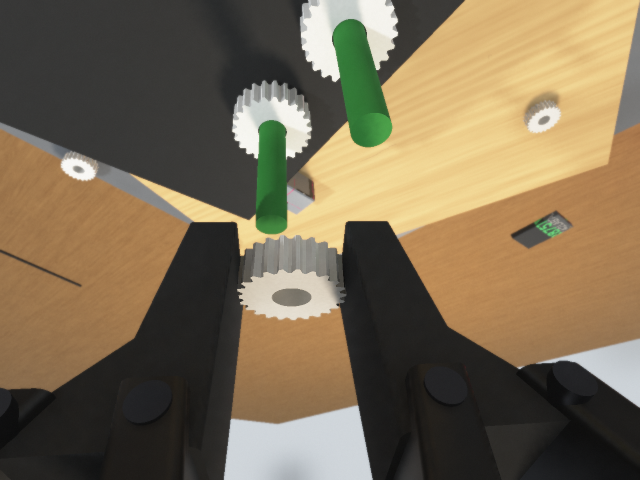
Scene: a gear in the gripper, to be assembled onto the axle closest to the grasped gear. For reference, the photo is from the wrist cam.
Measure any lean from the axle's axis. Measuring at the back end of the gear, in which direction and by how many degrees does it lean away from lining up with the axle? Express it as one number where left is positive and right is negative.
+2°
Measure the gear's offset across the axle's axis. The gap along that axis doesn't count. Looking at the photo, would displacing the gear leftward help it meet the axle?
Yes
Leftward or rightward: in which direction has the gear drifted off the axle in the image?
Rightward
